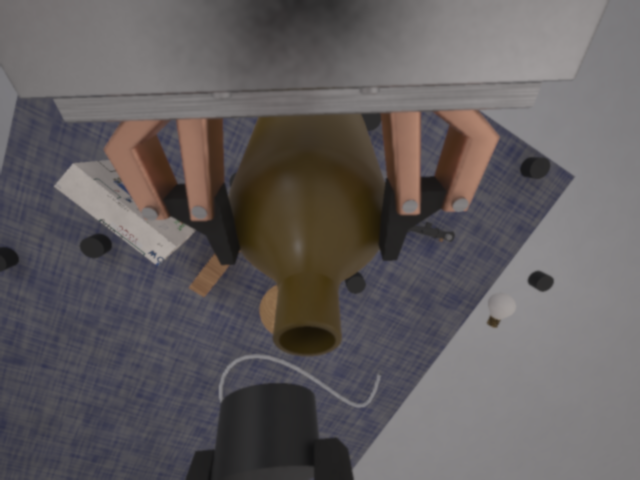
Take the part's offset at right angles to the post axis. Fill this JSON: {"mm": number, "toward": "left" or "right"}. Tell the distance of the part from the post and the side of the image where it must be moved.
{"mm": 9.1, "toward": "right"}

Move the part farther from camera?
No

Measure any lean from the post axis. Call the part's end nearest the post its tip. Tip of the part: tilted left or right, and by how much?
Left by 5.8°
